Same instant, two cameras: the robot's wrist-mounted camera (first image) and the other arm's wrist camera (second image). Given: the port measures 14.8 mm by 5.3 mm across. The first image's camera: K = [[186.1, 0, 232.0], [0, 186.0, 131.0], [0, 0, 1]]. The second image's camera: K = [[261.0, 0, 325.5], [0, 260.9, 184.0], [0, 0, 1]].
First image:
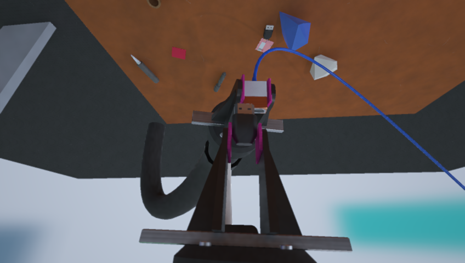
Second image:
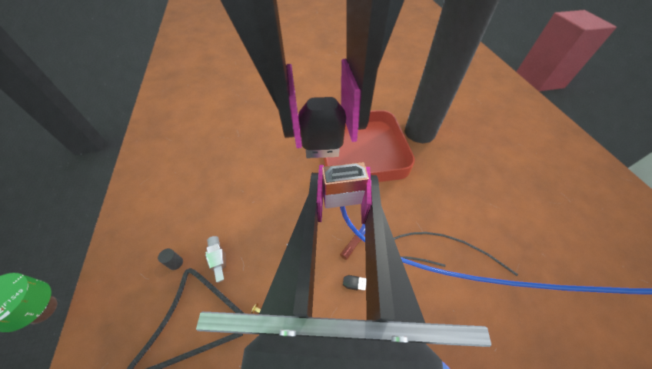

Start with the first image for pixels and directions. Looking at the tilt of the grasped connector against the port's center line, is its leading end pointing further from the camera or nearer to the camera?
nearer
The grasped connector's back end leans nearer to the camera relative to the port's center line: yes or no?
no
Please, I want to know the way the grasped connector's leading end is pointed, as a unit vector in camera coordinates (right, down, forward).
[0.02, -0.94, 0.33]
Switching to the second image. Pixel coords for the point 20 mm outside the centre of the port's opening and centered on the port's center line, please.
(349, 141)
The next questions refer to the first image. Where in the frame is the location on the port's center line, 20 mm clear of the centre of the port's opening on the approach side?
(254, 135)
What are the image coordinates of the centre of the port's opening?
(254, 110)
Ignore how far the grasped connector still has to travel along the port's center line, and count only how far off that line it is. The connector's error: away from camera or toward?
Toward the camera.
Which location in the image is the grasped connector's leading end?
(244, 104)
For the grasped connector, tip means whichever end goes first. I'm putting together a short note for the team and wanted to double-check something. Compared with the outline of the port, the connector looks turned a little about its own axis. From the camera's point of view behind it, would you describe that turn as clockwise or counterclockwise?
Clockwise
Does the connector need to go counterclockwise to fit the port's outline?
Yes
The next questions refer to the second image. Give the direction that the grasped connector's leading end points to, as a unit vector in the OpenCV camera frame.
[-0.01, 0.48, 0.88]
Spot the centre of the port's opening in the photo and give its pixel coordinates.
(345, 172)
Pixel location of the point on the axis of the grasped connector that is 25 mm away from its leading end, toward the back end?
(322, 112)
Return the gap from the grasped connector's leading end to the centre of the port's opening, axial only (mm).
0.8 mm
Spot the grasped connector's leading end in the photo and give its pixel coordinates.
(322, 153)
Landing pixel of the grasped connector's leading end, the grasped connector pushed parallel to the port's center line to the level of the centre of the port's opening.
(322, 154)
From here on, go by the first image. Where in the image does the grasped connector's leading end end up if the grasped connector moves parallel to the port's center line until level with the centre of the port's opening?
(244, 103)
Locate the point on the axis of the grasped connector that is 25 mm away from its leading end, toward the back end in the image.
(244, 138)
